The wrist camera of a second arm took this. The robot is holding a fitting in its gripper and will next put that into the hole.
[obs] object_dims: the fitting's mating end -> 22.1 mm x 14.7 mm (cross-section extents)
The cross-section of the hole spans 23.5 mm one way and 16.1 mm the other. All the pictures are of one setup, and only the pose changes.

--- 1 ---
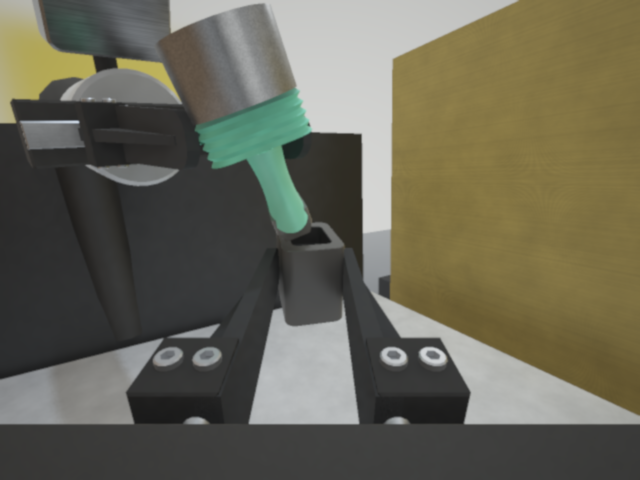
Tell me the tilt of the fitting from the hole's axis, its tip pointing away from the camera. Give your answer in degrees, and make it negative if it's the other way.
8
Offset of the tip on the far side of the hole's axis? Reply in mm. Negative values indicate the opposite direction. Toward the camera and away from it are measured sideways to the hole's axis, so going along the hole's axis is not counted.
-3.0
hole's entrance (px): [307, 235]
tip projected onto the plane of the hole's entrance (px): [295, 237]
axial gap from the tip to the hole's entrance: 3.9 mm

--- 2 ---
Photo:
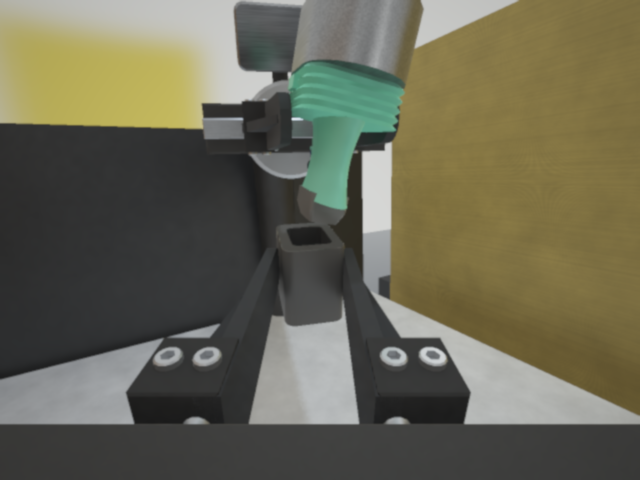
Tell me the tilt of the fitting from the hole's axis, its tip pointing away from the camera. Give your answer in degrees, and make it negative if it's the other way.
-5
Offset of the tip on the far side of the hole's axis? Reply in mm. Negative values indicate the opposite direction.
-7.3
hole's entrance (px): [307, 235]
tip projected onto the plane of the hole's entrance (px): [317, 240]
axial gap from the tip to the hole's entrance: 9.7 mm

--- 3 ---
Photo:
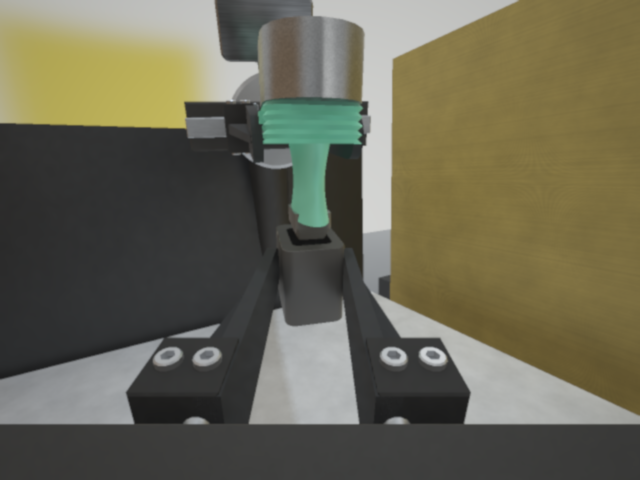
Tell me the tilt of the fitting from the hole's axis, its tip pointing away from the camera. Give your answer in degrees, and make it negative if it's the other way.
-3
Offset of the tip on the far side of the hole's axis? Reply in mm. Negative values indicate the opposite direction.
0.0
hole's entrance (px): [307, 235]
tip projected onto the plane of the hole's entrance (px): [308, 235]
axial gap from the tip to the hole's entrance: 0.7 mm

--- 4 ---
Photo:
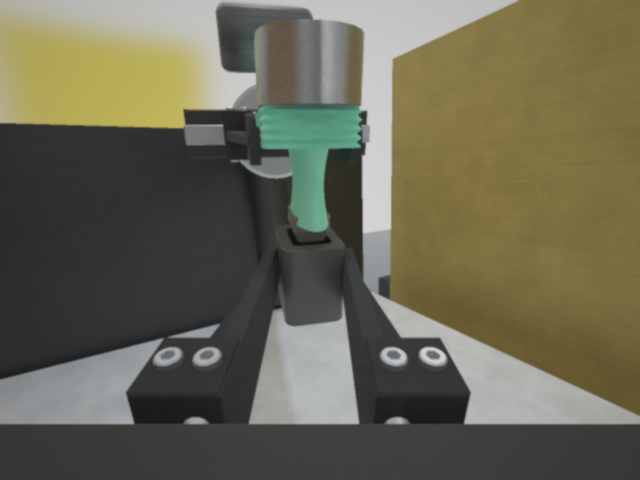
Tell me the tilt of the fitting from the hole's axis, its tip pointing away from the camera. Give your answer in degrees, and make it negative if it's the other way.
0
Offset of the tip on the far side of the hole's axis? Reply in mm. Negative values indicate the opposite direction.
0.0
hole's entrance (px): [307, 235]
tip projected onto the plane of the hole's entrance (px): [307, 235]
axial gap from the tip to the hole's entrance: 0.1 mm

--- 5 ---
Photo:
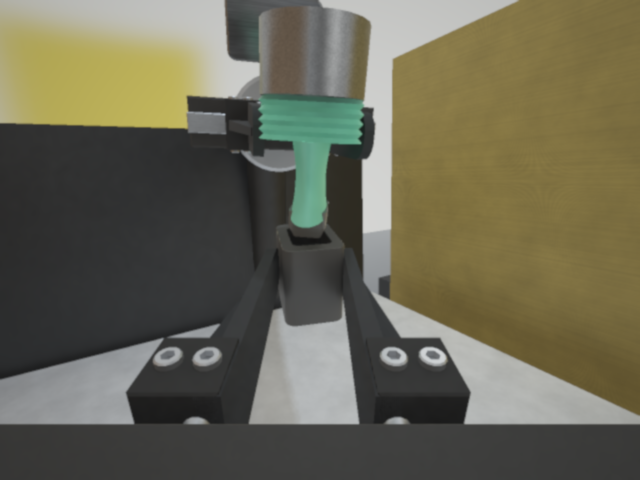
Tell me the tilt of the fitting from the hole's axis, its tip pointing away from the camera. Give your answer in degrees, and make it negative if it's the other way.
1
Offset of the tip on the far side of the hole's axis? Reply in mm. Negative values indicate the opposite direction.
-1.9
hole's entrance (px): [307, 235]
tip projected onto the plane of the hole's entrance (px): [308, 236]
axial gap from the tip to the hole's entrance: 2.7 mm
